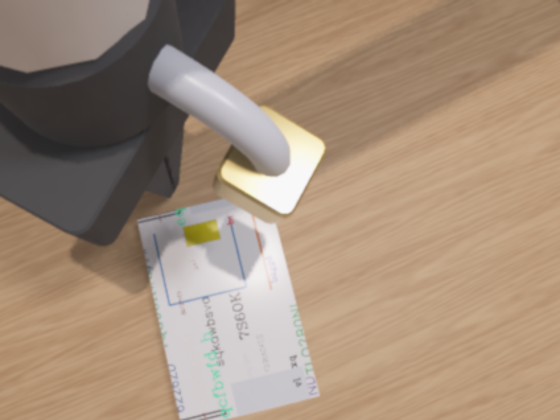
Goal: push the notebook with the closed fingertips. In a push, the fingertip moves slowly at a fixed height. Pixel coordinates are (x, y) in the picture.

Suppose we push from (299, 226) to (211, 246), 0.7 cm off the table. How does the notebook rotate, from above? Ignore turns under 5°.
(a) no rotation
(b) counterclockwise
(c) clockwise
b
